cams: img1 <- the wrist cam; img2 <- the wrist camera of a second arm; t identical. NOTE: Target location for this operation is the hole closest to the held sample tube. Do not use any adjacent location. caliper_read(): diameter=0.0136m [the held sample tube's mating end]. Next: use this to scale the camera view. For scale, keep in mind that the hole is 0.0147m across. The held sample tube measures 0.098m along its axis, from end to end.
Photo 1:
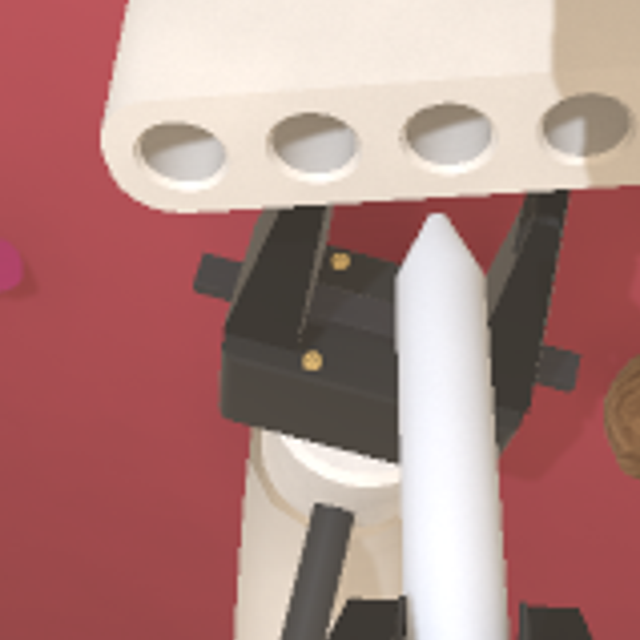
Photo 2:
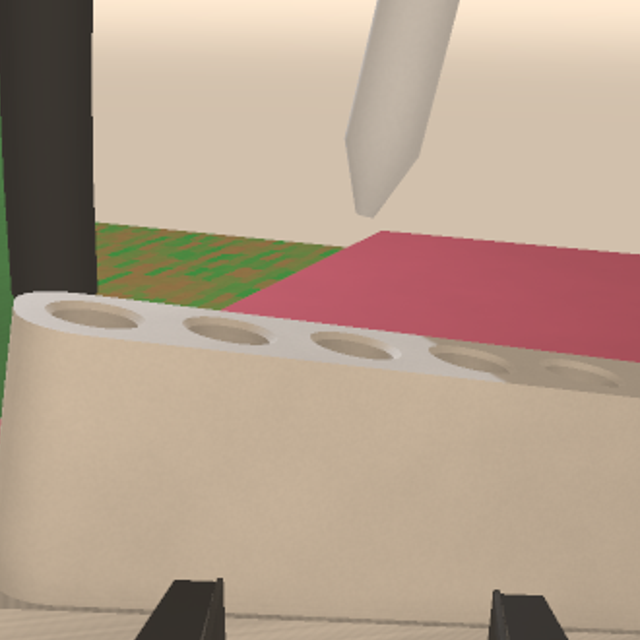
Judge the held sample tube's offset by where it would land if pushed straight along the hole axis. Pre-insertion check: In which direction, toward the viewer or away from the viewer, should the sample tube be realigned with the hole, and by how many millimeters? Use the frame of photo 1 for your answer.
Away from the viewer, 5.2 mm
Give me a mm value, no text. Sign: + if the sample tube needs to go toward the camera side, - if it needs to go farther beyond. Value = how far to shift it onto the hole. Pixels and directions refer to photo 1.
-5.2
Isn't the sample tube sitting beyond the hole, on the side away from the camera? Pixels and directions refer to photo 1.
No
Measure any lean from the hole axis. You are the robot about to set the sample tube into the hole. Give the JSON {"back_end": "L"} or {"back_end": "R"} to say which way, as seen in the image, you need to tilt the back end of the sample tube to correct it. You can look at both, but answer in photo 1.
{"back_end": "L"}
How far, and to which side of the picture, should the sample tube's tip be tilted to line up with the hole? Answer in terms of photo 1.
2.4° to the right
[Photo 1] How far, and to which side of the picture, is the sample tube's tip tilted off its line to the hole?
2.4° to the left
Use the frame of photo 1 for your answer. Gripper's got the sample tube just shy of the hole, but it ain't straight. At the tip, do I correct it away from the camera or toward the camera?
Away
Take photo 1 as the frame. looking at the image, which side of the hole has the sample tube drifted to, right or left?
left
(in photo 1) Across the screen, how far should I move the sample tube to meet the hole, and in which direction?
1.9 mm to the right
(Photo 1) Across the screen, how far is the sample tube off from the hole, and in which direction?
1.9 mm to the left
